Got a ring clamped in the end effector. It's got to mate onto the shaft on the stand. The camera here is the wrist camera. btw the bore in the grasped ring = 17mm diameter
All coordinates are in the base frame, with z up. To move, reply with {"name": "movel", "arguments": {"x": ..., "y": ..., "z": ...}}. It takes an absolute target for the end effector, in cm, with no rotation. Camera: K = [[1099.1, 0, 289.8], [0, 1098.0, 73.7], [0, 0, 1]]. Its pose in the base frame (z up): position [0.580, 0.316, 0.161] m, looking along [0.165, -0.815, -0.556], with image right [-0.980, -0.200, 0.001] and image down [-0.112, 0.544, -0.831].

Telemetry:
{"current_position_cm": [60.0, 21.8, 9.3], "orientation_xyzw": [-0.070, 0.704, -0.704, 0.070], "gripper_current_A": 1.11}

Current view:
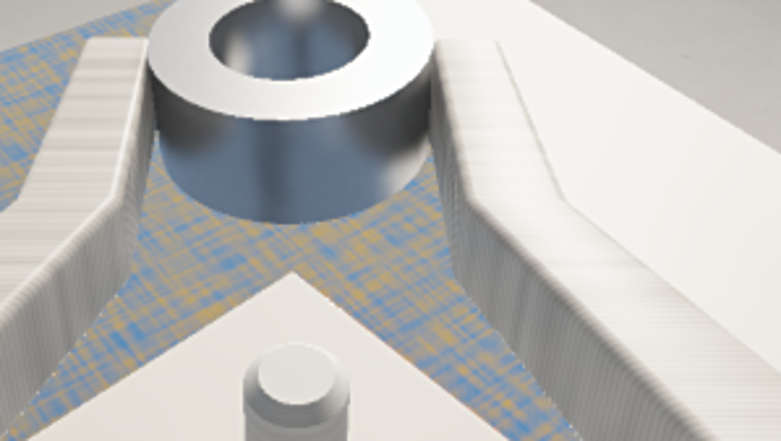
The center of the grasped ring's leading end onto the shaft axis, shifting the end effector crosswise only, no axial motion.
{"name": "movel", "arguments": {"x": 59.9, "y": 22.0, "z": 9.3}}

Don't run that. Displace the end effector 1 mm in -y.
{"name": "movel", "arguments": {"x": 60.0, "y": 21.7, "z": 9.3}}
